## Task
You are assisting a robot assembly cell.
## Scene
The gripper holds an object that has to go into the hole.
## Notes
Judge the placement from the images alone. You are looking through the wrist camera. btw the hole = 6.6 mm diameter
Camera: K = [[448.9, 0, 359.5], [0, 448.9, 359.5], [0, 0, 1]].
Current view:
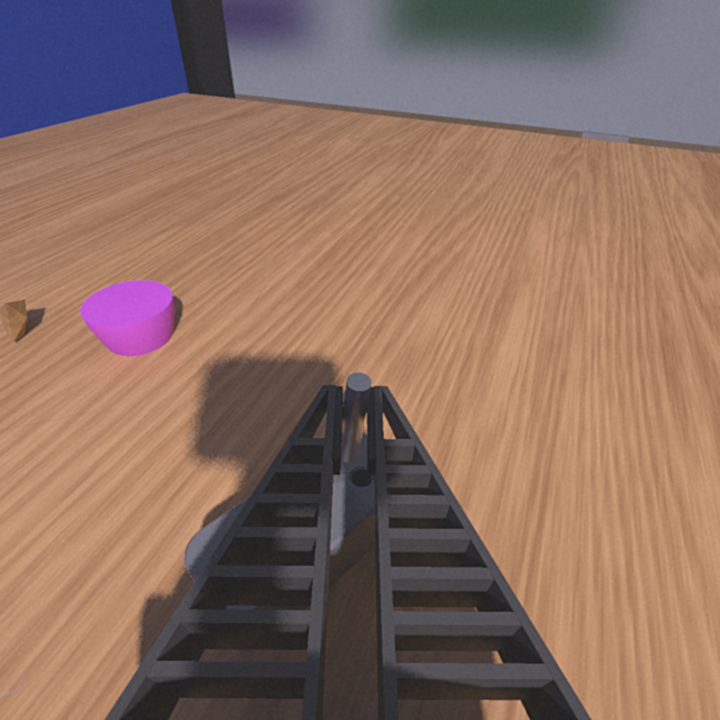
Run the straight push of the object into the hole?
Not yet. Tilt the object's tail end 5° left and 5° farther from the camera, pivoting on its bottom. Move the object 4 mm right. Then push it straight in.
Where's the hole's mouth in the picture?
(361, 476)
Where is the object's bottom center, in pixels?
(348, 453)
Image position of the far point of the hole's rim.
(361, 468)
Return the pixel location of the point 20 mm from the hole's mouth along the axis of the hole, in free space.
(362, 434)
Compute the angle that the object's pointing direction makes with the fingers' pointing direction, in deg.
90°
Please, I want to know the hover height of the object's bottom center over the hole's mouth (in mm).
11 mm
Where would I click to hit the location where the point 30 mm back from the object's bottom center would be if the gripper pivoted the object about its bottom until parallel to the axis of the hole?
(348, 379)
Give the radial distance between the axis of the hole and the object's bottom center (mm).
4 mm
